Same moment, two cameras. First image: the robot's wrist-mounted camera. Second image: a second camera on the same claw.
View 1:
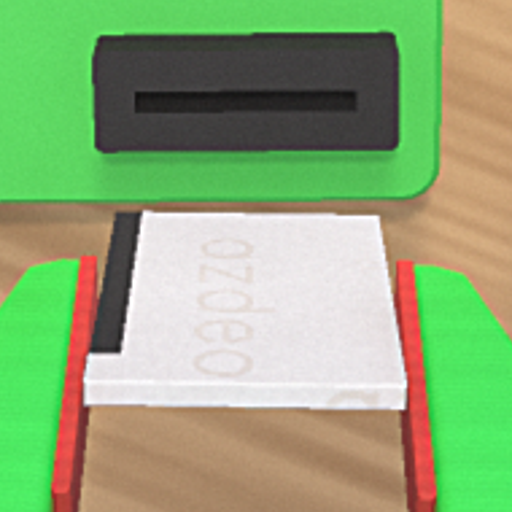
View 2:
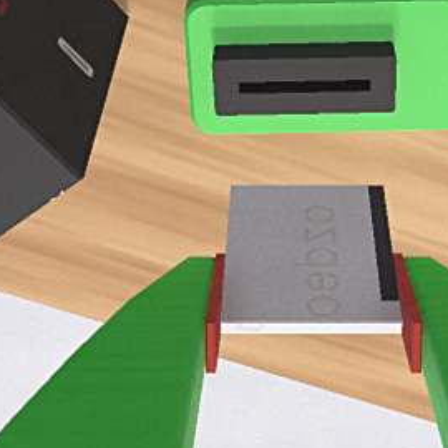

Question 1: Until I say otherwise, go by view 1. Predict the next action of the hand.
It's lined up and straight, so slide it straight in.

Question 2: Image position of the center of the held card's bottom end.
(246, 223)

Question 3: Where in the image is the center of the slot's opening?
(246, 101)

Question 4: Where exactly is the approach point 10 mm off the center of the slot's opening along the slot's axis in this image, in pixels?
(245, 133)

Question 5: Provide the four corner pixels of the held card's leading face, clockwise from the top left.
(115, 210), (378, 214), (377, 235), (115, 232)

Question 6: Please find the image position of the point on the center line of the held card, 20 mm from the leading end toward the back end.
(245, 322)

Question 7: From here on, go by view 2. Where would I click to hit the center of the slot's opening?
(304, 86)

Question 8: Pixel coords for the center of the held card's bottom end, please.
(307, 189)

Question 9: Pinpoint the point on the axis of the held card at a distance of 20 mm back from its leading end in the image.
(309, 270)

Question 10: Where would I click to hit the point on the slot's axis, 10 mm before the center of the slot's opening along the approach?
(305, 114)

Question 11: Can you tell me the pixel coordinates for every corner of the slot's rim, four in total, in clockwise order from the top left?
(237, 82), (371, 79), (370, 91), (238, 94)

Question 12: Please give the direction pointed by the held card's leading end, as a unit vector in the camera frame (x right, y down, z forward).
[0.00, -0.50, 0.87]

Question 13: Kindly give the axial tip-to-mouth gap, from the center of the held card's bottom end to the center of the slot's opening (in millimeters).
33.2 mm

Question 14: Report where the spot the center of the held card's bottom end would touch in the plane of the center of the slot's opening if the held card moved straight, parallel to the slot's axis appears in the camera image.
(303, 86)

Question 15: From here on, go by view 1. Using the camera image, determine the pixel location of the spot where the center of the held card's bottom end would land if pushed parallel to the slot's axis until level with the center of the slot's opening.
(247, 101)
